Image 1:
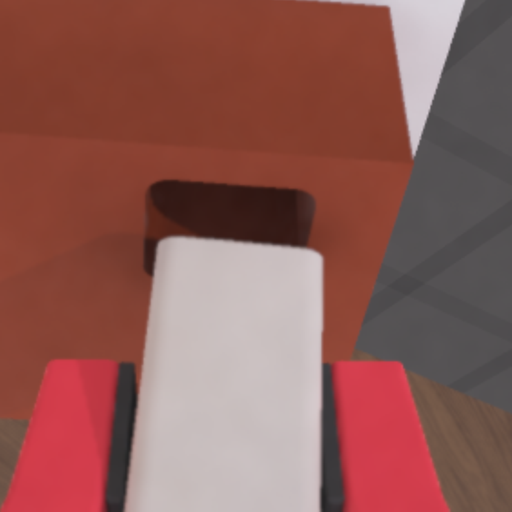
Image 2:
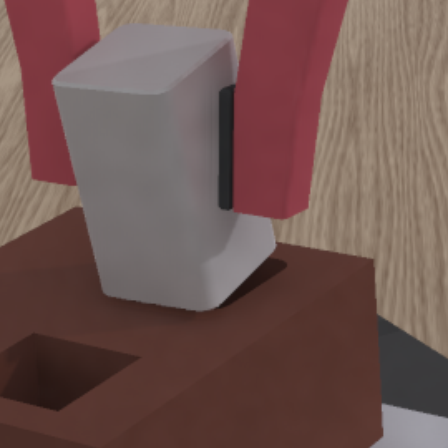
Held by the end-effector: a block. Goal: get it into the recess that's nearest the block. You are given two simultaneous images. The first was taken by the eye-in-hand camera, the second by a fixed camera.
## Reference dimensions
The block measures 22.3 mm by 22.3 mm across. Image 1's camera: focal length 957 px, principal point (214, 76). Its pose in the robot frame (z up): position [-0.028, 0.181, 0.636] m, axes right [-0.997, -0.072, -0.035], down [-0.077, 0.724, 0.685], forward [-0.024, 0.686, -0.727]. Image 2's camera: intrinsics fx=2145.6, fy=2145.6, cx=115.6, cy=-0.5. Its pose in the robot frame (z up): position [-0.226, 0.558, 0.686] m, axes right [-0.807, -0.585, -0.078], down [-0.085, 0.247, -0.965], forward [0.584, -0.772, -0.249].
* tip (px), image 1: (236, 275)
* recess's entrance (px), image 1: (226, 237)
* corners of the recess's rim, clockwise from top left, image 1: (146, 177), (319, 190), (297, 290), (142, 279)
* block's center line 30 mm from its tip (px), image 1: (220, 501)
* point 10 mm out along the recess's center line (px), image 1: (224, 298)
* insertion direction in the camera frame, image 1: [0.04, -0.69, 0.73]
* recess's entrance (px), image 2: (198, 275)
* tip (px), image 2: (190, 270)
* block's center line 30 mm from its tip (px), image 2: (153, 105)
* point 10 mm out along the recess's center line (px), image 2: (194, 217)
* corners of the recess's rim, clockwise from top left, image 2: (100, 288), (179, 241), (295, 262), (218, 312)
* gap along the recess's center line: 3 mm
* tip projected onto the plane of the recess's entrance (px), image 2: (191, 287)
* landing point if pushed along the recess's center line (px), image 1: (236, 258)

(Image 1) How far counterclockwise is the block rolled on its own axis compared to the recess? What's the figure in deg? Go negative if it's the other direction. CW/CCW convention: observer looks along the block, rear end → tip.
0

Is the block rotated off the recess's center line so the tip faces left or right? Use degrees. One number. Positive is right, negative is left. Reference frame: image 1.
2

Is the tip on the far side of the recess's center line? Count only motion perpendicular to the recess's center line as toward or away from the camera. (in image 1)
yes

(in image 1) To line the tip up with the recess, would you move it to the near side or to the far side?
near side

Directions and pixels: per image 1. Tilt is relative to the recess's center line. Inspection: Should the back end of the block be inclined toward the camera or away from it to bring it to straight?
The back end should be inclined 10° toward the camera.

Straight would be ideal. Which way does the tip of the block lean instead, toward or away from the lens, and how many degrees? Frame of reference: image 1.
Toward the lens, 10°

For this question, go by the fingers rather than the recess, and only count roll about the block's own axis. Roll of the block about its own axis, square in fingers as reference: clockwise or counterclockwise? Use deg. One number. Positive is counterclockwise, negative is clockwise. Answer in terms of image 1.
-4

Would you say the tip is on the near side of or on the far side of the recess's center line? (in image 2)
near side
